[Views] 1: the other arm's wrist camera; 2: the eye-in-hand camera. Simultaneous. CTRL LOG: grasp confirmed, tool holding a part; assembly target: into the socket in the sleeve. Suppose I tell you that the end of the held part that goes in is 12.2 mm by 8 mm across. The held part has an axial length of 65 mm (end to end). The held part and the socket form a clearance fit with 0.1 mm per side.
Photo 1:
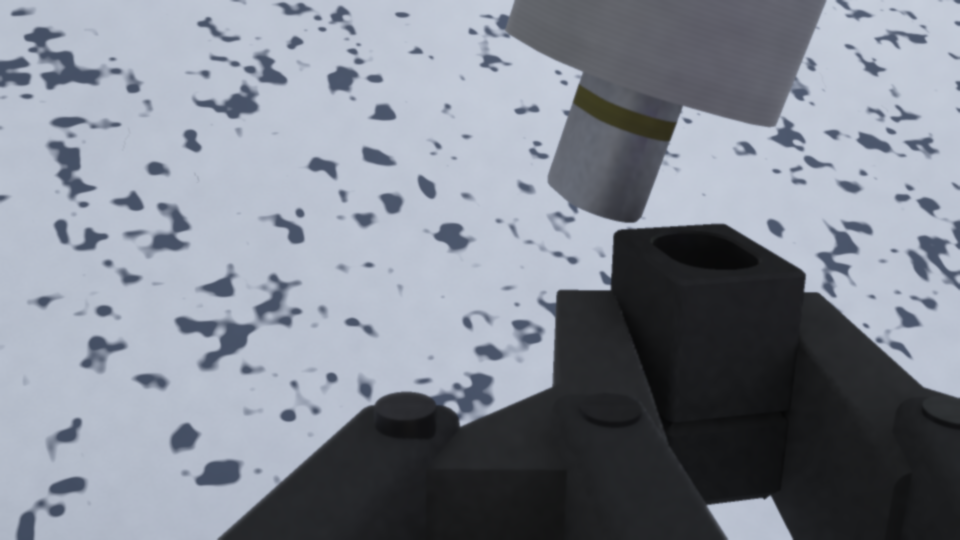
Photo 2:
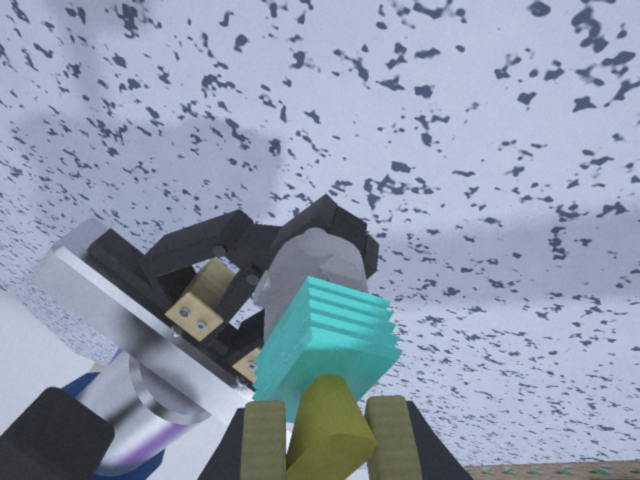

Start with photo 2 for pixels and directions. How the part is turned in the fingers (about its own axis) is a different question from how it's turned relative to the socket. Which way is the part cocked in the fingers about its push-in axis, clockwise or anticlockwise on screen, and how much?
clockwise, 24°

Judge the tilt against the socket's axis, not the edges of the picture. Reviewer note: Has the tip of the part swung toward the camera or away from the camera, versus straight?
The tip has swung 8° toward the camera.

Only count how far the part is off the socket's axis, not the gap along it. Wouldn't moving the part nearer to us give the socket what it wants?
No

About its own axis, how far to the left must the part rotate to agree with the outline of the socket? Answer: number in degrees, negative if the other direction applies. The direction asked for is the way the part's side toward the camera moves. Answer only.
-4
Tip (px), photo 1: [591, 200]
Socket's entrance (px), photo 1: [704, 249]
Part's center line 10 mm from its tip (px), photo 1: [626, 103]
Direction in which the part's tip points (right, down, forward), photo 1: [-0.30, 0.91, 0.30]
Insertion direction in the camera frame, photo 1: [-0.01, 0.95, 0.32]
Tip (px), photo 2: [312, 242]
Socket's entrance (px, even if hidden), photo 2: [332, 264]
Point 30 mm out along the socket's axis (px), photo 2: [317, 324]
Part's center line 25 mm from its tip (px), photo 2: [316, 305]
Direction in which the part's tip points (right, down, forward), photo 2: [-0.06, -0.64, 0.77]
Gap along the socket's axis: 4.0 mm
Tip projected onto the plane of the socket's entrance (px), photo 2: [314, 236]
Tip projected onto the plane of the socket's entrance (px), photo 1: [589, 239]

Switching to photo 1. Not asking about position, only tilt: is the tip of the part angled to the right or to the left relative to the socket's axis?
Left
